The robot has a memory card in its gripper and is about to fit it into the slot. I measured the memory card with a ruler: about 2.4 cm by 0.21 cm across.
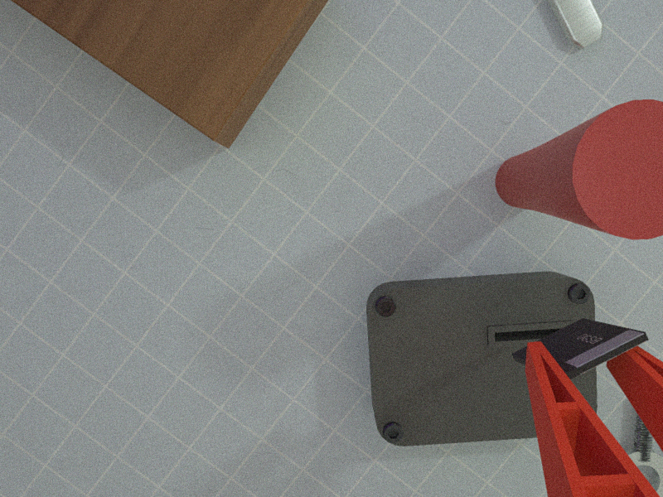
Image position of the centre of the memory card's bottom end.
(548, 338)
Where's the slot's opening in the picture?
(532, 334)
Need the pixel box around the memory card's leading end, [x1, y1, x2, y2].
[511, 318, 585, 360]
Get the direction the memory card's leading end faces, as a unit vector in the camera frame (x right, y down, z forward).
[-0.03, 0.02, 1.00]
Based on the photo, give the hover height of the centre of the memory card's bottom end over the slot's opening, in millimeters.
16.3 mm
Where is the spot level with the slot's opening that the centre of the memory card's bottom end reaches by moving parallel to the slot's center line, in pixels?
(528, 326)
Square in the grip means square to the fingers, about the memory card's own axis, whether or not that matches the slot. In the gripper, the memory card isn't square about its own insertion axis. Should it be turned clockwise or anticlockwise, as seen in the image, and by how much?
clockwise, 22°
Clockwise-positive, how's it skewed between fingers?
-22°
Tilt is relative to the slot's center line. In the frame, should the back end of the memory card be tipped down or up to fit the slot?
down
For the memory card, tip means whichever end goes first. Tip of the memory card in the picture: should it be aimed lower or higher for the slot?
higher
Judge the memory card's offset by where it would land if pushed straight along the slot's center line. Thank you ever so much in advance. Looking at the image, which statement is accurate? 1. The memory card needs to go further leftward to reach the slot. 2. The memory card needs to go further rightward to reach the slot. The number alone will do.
2
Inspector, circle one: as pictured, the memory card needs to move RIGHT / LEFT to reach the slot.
Right
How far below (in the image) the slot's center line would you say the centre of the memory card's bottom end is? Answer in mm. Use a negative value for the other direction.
-2.8
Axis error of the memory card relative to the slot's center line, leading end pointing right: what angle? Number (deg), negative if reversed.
-1
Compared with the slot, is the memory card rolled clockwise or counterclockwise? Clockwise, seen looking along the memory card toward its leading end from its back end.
Counterclockwise
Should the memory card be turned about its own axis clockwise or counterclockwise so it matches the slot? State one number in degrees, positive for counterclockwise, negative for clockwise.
-22
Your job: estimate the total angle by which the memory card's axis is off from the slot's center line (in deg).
6°
